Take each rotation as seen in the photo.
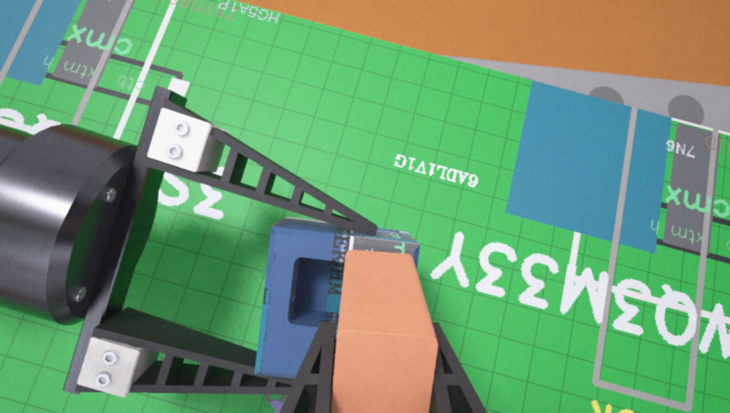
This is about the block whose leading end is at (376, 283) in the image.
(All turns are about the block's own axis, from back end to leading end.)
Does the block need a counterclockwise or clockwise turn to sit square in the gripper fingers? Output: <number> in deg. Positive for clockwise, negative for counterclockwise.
-5
